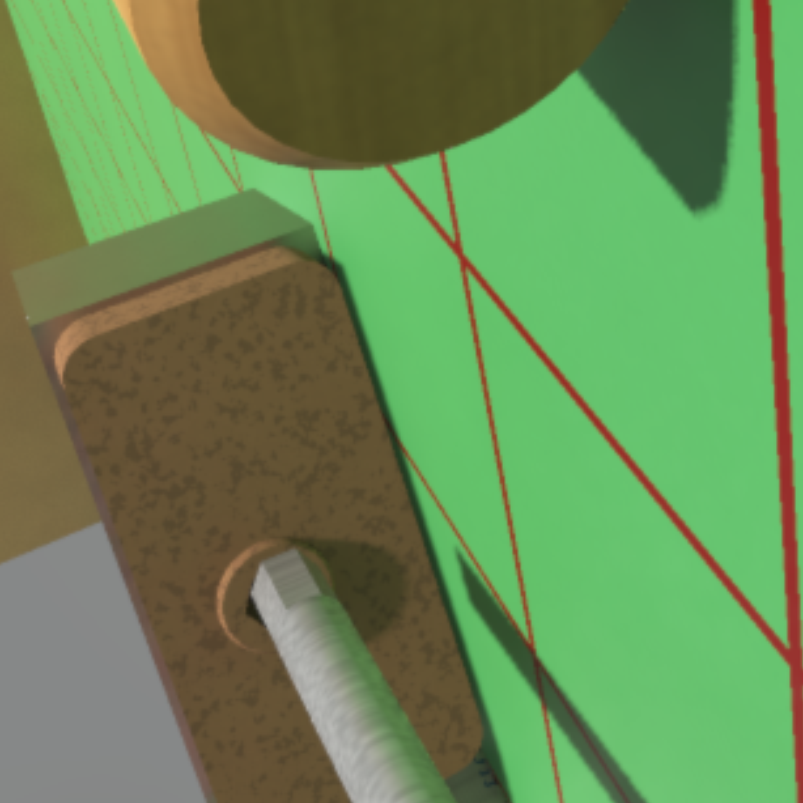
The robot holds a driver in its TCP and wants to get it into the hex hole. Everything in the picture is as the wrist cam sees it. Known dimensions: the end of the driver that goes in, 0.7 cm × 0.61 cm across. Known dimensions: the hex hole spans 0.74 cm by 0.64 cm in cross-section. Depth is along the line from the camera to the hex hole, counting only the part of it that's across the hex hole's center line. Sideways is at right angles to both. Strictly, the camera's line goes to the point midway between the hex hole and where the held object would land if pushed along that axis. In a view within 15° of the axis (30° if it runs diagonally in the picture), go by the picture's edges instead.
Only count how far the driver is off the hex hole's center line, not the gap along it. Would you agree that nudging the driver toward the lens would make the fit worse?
Yes
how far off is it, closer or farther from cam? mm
closer, 6.7 mm
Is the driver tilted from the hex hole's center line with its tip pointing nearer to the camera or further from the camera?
Nearer
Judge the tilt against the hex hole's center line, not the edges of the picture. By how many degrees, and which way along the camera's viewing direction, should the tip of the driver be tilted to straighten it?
10° away from the camera
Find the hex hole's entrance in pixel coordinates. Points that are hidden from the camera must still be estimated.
(278,597)
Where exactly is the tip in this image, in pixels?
(283,577)
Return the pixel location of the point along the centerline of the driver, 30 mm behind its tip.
(376,750)
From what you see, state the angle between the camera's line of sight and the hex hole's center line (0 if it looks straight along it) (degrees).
24°
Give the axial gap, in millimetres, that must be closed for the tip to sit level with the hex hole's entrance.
11.6 mm
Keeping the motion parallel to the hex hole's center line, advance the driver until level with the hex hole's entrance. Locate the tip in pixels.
(261,540)
